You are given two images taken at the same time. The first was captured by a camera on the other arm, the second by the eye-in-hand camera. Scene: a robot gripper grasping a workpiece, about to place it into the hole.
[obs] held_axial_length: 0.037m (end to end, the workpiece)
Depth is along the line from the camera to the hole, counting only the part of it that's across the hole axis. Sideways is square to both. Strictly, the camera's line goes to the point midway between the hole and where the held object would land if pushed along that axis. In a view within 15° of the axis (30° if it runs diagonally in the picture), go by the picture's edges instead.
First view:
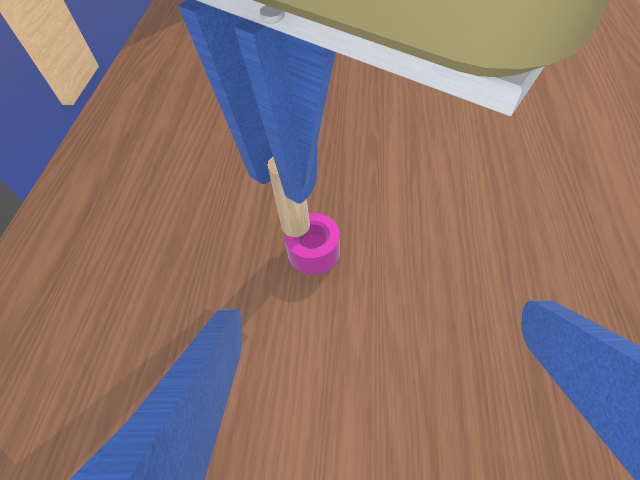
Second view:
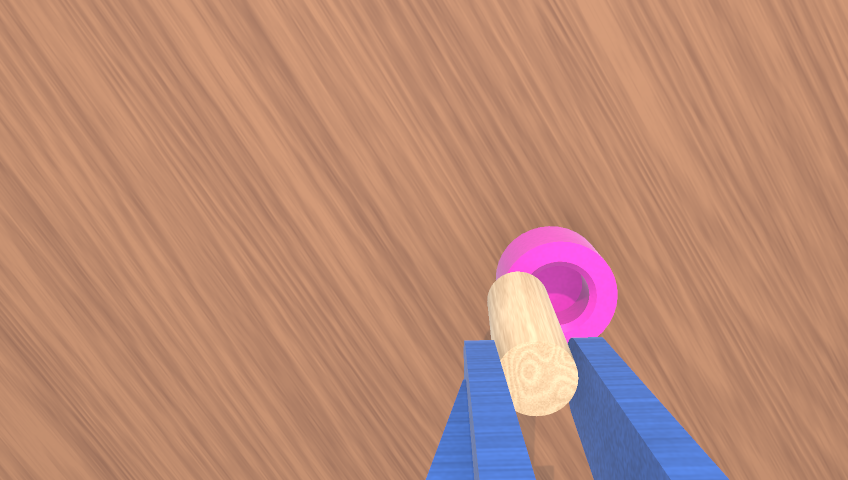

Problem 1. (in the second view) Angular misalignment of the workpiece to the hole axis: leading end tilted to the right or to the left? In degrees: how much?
1.0° right

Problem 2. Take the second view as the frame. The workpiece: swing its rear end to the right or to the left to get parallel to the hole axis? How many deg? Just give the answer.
1.0° right

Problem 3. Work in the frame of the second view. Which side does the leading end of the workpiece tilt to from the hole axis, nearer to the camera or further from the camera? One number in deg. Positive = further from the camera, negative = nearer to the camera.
1.3

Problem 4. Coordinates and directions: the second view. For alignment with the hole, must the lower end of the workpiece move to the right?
Yes
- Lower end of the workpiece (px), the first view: (295, 225)
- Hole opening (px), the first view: (311, 234)
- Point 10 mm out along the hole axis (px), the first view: (310, 220)
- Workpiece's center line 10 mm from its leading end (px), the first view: (293, 210)
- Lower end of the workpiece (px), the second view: (517, 300)
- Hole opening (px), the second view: (558, 297)
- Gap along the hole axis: 0.5 mm
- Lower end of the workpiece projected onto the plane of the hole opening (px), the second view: (517, 299)
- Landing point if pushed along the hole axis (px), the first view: (295, 226)

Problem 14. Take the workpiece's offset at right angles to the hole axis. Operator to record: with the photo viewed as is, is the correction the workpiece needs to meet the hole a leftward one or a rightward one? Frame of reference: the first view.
Rightward

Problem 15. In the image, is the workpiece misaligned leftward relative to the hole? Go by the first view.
Yes

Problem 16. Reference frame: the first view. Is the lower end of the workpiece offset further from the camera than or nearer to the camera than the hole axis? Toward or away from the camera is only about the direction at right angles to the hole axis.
Further
